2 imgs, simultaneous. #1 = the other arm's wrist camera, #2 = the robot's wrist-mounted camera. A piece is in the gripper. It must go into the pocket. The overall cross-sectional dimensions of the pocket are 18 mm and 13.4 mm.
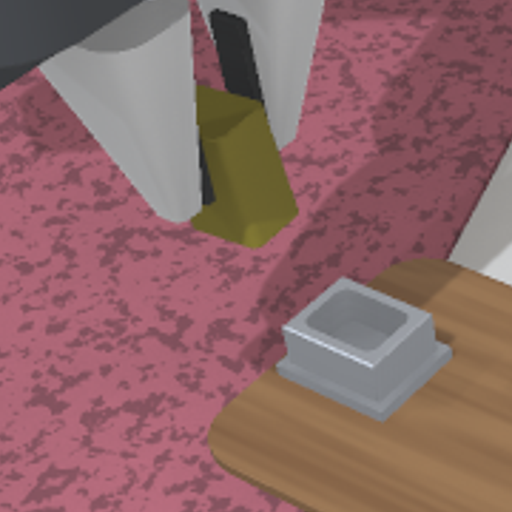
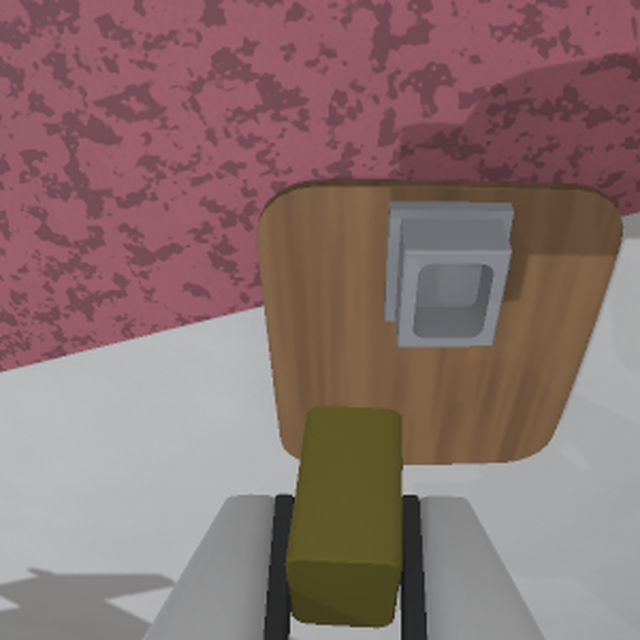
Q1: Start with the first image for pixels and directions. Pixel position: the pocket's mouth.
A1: (356, 319)
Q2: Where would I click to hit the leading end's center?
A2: (246, 220)
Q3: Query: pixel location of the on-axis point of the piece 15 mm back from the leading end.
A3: (220, 150)
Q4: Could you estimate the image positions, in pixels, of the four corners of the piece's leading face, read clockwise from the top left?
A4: (188, 228), (235, 189), (304, 211), (258, 252)
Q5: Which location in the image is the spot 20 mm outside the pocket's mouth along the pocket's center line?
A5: (341, 238)
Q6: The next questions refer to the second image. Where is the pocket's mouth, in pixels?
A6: (452, 302)
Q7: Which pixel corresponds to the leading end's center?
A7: (353, 448)
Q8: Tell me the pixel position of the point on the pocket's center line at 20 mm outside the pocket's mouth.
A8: (466, 387)
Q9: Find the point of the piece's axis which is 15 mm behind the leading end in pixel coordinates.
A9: (347, 540)
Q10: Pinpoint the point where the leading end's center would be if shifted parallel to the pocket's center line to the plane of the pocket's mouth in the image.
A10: (352, 285)
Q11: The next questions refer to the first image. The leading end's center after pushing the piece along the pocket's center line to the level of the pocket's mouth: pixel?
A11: (280, 364)
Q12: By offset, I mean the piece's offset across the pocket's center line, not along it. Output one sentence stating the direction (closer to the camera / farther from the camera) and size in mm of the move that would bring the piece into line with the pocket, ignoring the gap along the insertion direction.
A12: Move it 8.9 mm farther from the camera.
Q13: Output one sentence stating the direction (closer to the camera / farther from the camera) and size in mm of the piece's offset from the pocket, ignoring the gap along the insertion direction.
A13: The piece is 8.9 mm closer to the camera.
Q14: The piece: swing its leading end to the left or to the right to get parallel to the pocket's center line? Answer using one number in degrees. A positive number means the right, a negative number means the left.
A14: -6
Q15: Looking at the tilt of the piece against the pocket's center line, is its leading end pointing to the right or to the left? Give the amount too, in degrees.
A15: right, 6 deg
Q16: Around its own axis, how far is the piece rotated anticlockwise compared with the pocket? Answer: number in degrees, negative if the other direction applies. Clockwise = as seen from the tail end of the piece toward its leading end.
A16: 0
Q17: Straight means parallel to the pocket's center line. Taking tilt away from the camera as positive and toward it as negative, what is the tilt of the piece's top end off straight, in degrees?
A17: +2°
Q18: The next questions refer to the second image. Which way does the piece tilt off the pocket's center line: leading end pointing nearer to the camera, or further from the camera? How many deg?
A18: further, 6 deg
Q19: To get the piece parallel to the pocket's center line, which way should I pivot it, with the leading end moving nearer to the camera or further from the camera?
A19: nearer
